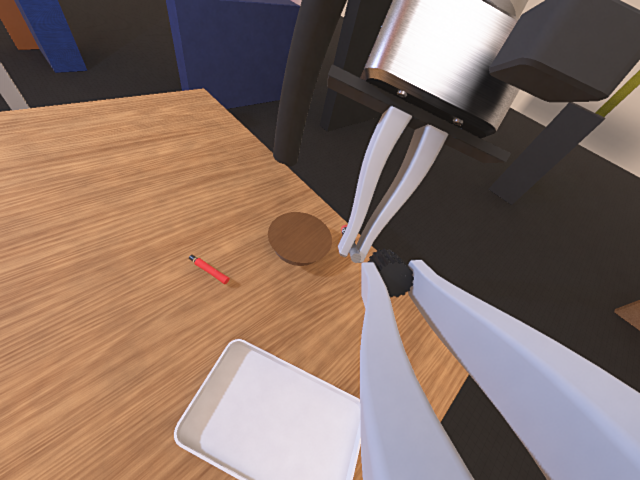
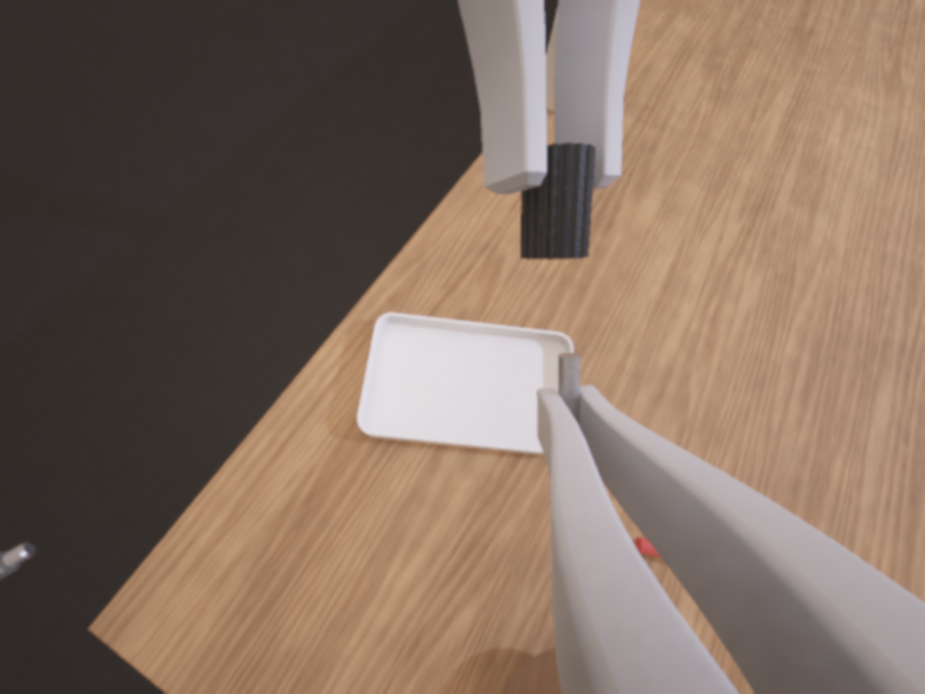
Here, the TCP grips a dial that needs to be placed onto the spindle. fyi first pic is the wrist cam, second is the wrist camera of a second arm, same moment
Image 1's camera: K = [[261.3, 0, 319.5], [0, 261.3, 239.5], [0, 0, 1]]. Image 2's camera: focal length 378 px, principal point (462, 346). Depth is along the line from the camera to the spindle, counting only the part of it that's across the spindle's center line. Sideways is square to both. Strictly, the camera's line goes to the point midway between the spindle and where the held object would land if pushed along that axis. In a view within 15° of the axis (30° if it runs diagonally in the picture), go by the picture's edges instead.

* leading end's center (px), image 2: (553, 257)
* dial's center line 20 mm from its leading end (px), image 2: (557, 165)
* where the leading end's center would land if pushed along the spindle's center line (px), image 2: (554, 367)
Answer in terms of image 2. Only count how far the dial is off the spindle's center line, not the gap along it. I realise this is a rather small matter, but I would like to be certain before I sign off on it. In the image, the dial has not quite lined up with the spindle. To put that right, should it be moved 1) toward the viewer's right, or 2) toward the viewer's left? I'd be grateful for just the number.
1
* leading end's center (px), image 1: (383, 263)
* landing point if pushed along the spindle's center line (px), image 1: (373, 247)
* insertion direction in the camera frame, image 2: [0.06, 0.97, 0.23]
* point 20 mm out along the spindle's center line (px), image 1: (360, 270)
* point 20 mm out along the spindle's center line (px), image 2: (569, 283)
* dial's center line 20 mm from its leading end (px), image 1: (393, 277)
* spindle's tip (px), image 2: (568, 355)
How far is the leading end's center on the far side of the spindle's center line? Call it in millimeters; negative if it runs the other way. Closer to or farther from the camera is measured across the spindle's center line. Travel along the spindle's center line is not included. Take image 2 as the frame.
-12
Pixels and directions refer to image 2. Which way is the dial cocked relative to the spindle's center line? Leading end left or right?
left
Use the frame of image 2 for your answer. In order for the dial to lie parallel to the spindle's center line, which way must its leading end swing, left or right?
right
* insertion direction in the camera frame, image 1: [0.01, -0.27, 0.96]
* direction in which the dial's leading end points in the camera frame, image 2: [0.03, 0.96, 0.28]
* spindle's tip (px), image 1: (356, 258)
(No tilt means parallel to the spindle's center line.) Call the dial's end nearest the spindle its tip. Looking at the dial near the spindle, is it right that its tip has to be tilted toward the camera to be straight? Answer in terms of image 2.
Yes
